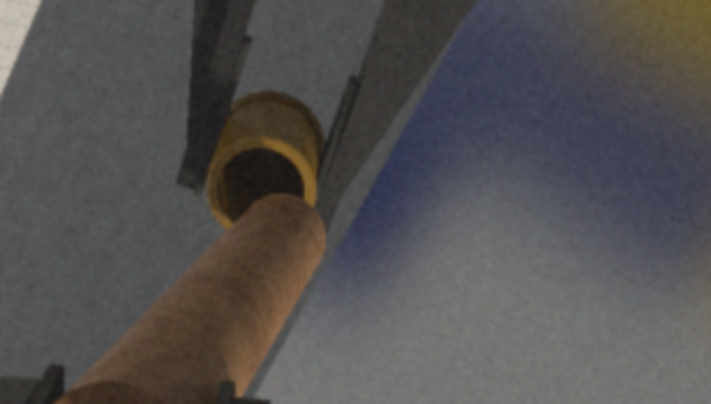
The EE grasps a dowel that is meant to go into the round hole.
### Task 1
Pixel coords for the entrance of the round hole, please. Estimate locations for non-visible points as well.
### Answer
(260, 191)
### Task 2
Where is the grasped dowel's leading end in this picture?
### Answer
(282, 237)
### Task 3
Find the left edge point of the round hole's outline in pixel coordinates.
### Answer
(217, 184)
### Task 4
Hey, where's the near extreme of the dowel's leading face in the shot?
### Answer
(289, 194)
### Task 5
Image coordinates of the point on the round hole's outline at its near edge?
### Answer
(267, 148)
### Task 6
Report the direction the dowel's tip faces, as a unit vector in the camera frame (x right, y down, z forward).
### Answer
[0.12, -0.35, 0.93]
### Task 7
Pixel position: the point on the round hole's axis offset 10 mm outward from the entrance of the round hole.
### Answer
(257, 210)
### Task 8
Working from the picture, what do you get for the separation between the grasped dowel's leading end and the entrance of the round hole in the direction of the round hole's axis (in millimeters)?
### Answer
10 mm
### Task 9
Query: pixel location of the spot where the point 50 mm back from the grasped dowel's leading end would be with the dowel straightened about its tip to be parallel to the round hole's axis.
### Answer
(267, 371)
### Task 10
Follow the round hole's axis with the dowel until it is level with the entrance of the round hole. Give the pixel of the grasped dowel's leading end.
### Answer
(284, 218)
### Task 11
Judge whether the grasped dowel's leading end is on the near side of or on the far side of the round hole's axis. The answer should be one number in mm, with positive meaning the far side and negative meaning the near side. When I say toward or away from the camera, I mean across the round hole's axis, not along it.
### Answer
4
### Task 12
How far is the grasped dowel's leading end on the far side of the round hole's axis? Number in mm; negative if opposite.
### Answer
4
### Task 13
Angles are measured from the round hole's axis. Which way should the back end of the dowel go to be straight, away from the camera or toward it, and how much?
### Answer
Away from the camera, 6 degrees.
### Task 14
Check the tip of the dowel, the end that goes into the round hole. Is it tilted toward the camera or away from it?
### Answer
Away from it
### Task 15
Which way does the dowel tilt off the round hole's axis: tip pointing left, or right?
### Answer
Right
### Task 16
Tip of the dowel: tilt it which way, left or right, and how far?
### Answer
8° to the left
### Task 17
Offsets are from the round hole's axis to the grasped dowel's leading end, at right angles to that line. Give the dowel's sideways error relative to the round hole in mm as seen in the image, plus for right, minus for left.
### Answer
+4 mm
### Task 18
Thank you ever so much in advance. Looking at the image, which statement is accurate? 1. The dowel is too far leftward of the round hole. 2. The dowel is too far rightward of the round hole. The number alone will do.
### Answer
2
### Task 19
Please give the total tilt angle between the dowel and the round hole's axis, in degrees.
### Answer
10°
